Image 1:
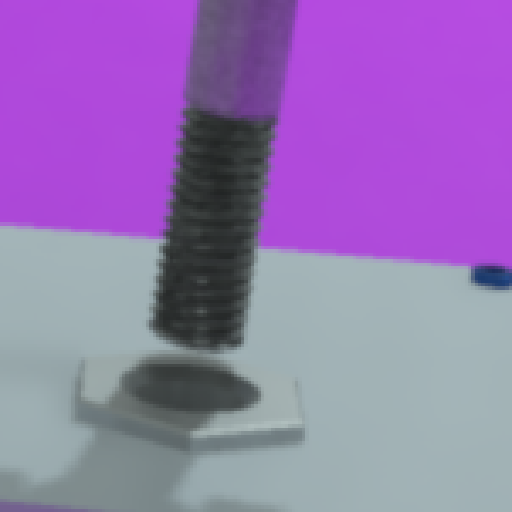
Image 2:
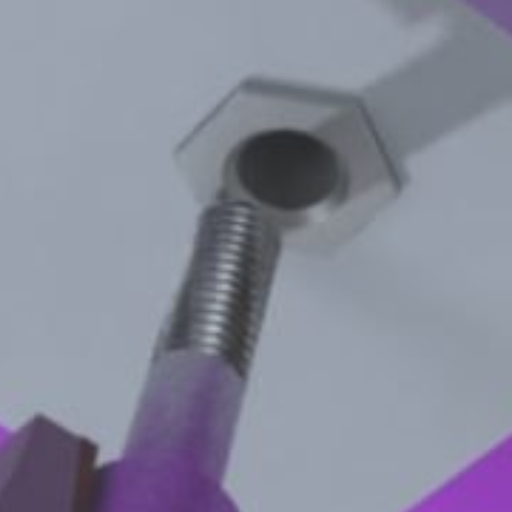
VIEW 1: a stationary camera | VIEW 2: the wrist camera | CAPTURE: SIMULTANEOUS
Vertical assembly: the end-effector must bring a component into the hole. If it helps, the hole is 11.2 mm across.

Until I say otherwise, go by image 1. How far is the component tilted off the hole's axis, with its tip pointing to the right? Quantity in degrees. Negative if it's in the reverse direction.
-5

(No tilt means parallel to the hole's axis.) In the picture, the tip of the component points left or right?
left

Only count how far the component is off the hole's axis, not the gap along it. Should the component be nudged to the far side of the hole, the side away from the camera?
No

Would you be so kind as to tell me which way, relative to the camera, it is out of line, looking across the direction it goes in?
Away from the camera

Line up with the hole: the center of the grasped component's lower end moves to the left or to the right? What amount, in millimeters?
0 mm
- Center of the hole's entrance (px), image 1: (189, 387)
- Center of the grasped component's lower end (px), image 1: (195, 336)
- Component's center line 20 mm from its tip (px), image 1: (225, 146)
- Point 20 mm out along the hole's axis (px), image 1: (202, 190)
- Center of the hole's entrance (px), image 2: (286, 178)
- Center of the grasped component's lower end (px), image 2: (238, 233)
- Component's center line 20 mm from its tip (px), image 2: (203, 357)
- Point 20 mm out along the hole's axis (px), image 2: (268, 308)
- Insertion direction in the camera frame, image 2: [0.10, -0.60, 0.79]
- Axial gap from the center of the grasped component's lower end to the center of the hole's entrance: 3 mm
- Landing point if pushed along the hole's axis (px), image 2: (240, 216)
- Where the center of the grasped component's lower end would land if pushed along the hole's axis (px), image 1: (193, 362)

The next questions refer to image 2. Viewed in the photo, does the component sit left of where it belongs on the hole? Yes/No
Yes
